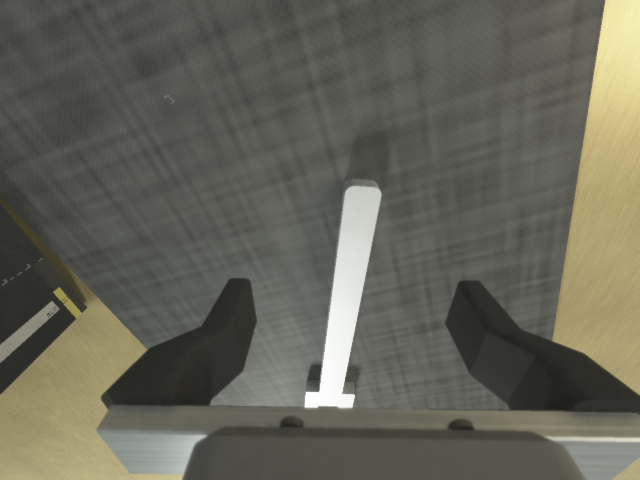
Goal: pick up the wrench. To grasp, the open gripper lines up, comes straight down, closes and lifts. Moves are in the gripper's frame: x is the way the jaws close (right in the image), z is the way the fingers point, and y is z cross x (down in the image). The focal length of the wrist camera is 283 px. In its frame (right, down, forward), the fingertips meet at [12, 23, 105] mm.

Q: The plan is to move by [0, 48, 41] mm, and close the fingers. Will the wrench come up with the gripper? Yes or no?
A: Yes

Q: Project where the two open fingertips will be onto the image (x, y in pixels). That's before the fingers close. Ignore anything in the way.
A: [278, 313] and [403, 315]

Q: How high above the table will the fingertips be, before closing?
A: 4 mm
